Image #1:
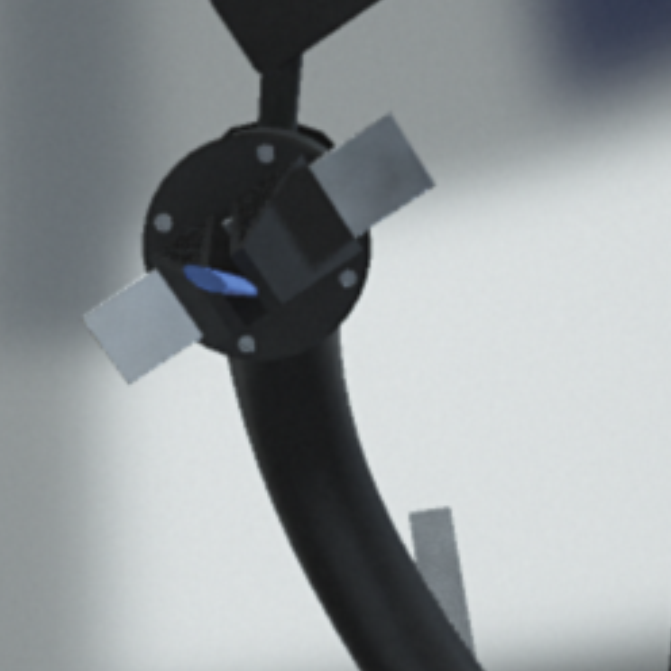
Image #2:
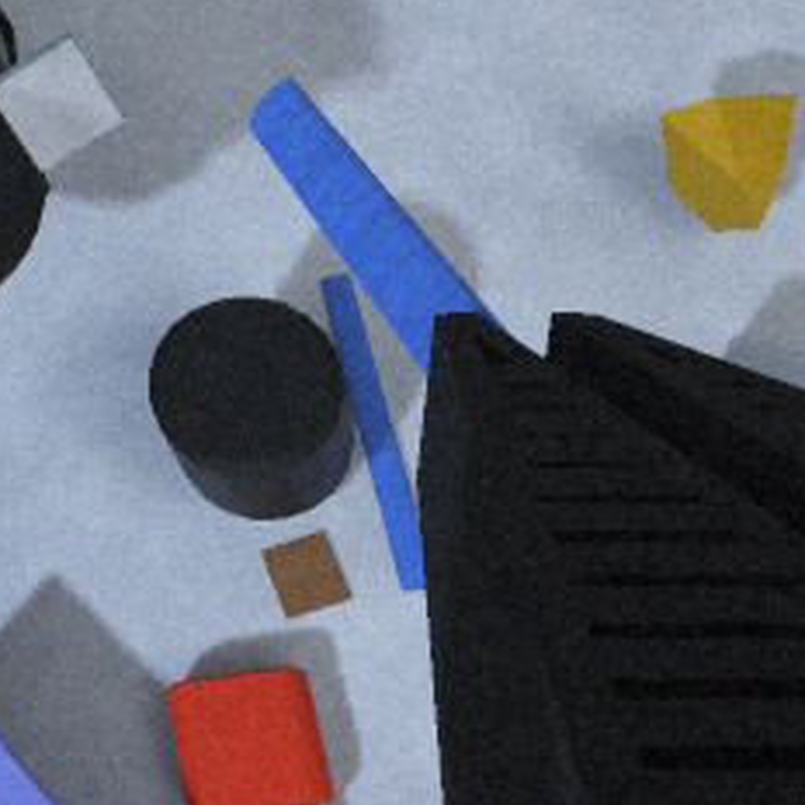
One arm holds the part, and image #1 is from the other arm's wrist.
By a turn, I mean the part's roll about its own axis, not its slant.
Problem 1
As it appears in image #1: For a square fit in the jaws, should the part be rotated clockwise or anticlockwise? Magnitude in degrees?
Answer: Clockwise, 32.0°
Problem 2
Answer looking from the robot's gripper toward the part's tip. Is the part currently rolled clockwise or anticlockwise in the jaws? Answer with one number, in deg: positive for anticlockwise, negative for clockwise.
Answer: -32.0
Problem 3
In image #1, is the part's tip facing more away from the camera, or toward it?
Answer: Toward
